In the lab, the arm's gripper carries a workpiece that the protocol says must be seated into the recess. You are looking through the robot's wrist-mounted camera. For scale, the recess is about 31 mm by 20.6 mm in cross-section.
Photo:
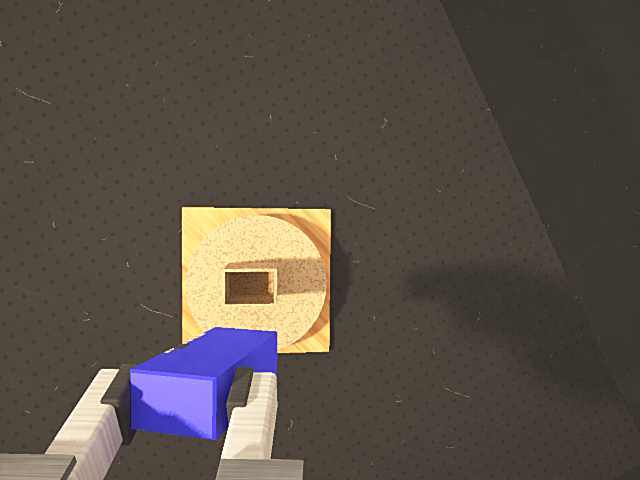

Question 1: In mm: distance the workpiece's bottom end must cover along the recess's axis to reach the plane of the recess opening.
Unclear from nearly end-on: roughly 57 to 87 mm. A look from the side would help.
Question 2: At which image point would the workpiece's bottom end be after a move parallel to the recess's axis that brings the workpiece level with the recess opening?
(251, 314)
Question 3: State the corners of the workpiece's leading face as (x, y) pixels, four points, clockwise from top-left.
(218, 328), (276, 332), (275, 372), (217, 366)
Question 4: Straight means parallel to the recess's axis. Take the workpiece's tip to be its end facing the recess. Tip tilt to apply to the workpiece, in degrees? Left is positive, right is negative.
+20°
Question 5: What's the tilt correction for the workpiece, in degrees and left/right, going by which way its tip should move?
20° left
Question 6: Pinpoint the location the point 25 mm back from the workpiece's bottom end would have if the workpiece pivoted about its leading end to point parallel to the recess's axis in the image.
(244, 368)
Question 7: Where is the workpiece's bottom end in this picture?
(246, 350)
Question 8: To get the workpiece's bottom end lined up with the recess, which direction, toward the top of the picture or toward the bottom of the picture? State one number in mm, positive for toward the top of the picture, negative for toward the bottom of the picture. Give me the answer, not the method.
16.8
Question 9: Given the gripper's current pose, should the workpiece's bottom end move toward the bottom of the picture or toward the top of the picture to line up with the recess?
Up
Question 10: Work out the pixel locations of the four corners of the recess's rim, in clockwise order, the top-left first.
(224, 271), (274, 271), (274, 303), (224, 304)
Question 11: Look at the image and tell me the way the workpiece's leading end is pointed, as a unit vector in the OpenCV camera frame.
[0.21, -0.03, 0.98]
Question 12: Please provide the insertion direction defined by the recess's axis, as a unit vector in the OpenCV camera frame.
[-0.13, -0.04, 0.99]
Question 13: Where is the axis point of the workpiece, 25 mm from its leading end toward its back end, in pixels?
(223, 366)
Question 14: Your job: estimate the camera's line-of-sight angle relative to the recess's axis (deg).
9
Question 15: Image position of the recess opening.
(249, 287)
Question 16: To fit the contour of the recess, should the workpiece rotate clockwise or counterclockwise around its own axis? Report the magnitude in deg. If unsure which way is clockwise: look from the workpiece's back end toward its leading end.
1° counterclockwise
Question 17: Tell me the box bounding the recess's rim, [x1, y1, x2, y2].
[224, 271, 274, 304]
